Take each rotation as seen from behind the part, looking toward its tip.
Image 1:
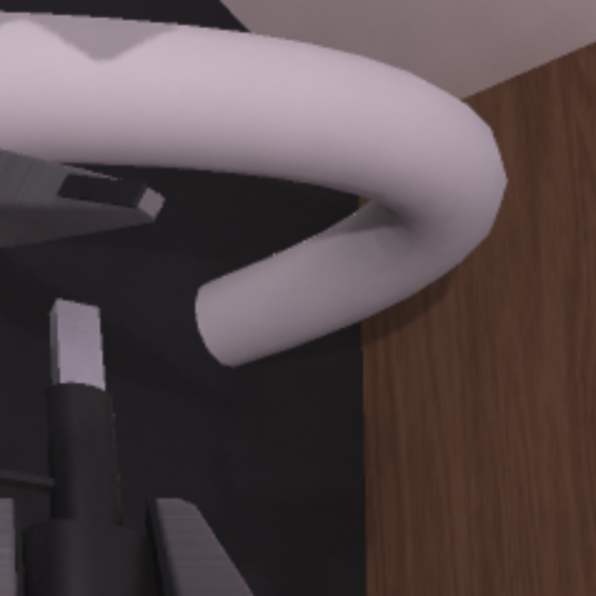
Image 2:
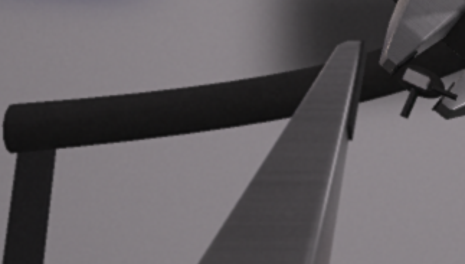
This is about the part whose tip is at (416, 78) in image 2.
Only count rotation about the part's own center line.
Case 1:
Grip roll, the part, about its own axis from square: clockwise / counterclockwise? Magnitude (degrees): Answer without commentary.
clockwise, 16 degrees
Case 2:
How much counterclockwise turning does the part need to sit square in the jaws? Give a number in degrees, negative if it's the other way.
16
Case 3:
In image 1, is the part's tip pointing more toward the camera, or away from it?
away
